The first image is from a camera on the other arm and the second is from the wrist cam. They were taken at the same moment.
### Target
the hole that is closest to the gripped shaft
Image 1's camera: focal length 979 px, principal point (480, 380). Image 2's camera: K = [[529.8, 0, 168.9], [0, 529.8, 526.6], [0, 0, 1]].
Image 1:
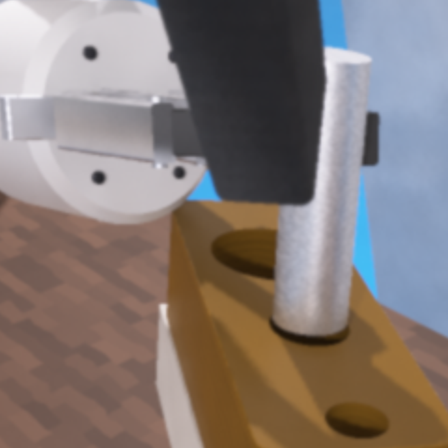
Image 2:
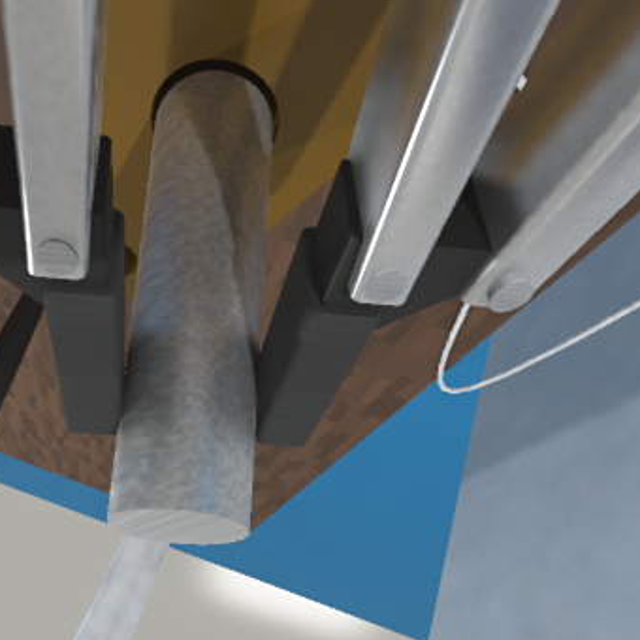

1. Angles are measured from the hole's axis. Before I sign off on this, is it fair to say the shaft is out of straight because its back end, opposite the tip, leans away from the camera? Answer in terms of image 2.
No
